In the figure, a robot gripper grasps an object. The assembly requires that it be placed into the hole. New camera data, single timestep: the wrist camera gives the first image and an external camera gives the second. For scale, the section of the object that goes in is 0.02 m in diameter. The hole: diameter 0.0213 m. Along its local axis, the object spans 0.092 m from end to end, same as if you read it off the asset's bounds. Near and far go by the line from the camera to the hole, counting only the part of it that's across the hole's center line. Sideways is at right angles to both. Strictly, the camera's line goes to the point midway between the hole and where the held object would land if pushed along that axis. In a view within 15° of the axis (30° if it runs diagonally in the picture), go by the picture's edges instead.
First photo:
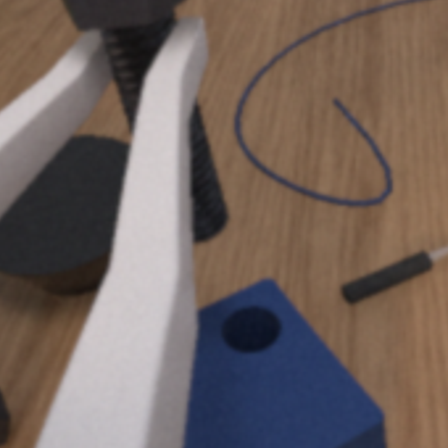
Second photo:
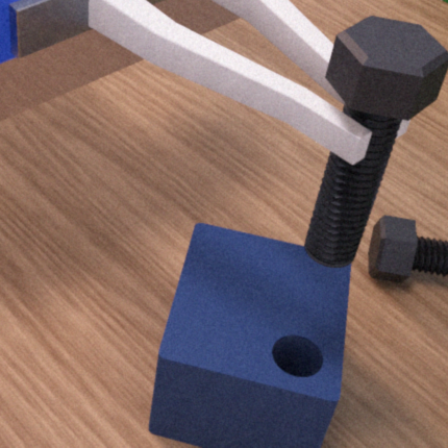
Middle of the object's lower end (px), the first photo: [197, 222]
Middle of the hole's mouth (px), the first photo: [251, 329]
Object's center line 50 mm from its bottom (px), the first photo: [153, 81]
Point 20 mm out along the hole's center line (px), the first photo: [241, 293]
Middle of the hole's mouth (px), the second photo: [297, 355]
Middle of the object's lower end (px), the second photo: [329, 250]
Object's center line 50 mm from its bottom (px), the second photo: [361, 147]
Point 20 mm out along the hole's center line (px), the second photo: [307, 325]
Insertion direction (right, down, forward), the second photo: [-0.05, 0.75, 0.65]
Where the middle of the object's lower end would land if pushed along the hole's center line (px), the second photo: [300, 342]
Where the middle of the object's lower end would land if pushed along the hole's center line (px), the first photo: [232, 336]

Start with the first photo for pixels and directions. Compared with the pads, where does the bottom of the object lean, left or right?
Right

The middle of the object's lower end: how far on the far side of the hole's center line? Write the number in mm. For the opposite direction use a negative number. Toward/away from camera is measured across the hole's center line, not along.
-1.2

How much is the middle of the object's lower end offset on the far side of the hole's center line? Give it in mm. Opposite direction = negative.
-1.2

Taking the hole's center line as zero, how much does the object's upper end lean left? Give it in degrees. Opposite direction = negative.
2

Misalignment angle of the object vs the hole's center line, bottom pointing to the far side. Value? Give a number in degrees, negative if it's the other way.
0

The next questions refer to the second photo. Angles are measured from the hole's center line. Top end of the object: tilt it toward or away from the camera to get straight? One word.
toward

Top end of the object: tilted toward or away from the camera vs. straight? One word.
away
